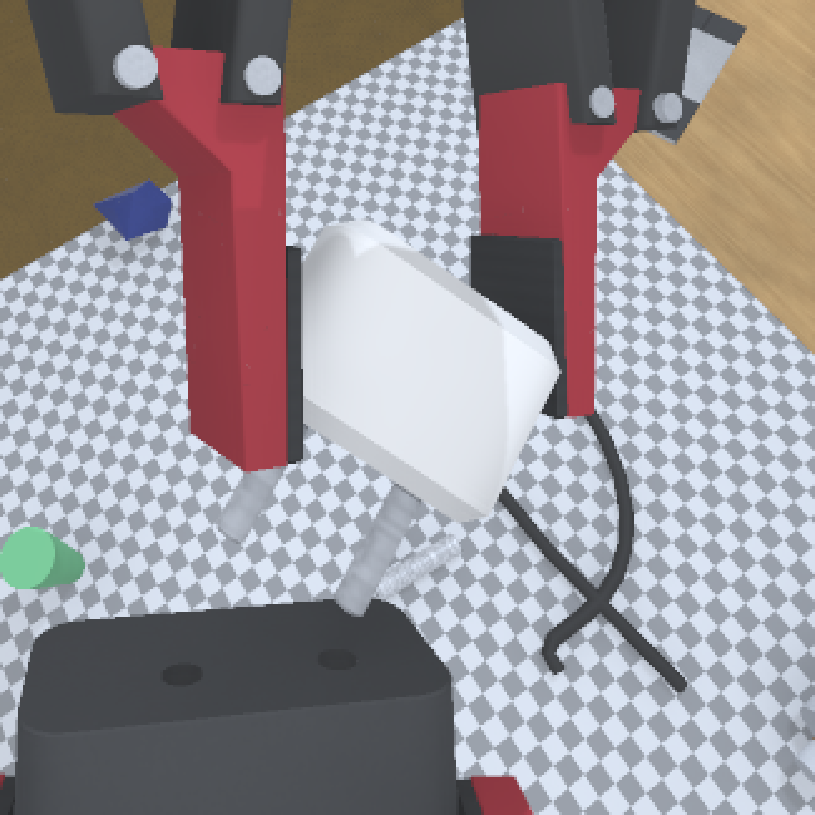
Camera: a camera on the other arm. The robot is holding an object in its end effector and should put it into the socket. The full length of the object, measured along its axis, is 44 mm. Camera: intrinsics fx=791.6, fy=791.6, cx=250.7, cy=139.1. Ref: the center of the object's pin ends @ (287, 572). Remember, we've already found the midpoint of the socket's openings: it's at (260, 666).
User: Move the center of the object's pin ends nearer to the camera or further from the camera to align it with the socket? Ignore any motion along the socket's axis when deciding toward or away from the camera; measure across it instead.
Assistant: nearer

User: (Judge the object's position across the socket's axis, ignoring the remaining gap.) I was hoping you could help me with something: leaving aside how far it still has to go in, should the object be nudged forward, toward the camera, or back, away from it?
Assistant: forward

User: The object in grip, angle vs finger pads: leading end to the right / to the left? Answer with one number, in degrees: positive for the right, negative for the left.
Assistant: -33

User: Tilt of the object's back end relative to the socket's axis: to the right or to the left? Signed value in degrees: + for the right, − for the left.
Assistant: 33

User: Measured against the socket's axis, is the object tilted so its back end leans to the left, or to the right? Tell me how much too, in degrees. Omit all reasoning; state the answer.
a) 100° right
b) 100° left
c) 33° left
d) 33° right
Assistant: d

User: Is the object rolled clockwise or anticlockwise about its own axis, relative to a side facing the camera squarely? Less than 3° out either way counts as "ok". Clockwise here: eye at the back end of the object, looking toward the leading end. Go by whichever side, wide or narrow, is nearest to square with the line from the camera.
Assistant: anticlockwise

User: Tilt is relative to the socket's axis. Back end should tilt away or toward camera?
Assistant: toward

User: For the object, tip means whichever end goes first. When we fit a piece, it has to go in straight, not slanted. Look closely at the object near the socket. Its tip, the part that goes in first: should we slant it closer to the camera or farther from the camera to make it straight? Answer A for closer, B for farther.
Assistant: B

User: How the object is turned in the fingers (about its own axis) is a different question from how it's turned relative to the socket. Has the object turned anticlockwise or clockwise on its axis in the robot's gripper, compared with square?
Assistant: clockwise
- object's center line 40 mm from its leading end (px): (433, 308)
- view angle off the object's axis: 80°
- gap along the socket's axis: 8 mm
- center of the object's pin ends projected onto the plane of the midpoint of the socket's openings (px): (288, 637)
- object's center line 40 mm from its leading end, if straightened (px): (282, 263)
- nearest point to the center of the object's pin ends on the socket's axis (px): (260, 596)
